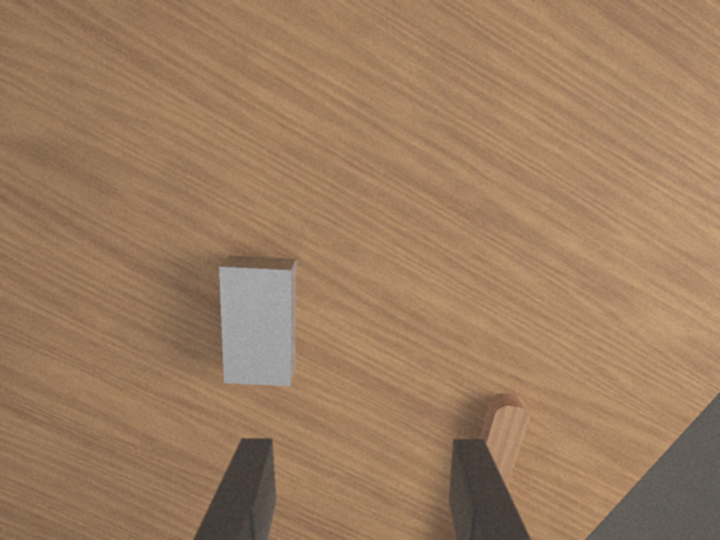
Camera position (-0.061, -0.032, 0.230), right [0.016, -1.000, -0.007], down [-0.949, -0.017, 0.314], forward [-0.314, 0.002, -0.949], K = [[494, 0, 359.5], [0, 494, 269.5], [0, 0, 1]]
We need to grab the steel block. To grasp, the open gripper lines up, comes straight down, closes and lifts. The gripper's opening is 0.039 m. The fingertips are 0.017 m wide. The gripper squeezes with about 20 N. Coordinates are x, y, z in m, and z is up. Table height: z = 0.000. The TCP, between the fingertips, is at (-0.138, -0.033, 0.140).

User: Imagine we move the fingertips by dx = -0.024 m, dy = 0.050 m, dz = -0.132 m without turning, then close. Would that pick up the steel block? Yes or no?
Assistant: Yes

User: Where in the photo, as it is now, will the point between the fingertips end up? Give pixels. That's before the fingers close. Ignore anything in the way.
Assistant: (260, 320)

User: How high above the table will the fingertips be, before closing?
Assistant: 0.008 m
